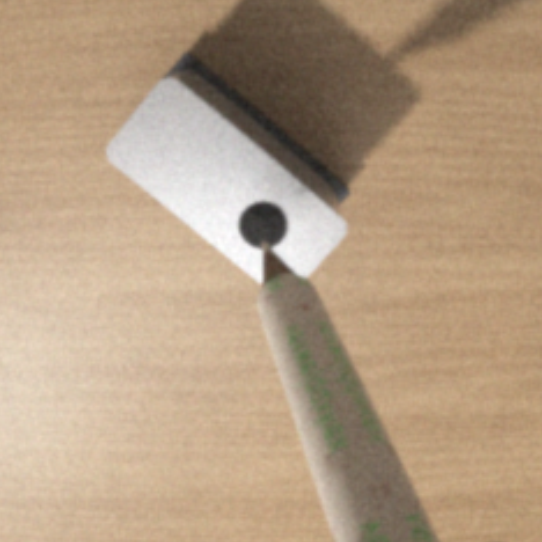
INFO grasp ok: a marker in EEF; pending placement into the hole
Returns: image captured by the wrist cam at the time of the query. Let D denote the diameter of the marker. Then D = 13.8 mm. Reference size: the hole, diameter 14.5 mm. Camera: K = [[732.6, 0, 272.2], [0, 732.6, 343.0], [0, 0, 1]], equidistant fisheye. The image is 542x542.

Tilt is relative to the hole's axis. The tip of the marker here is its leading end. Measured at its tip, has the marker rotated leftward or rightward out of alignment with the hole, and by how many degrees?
Leftward, 10°
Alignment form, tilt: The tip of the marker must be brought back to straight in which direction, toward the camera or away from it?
The tip must be brought back 6° away from the camera.
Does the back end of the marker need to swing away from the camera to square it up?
No
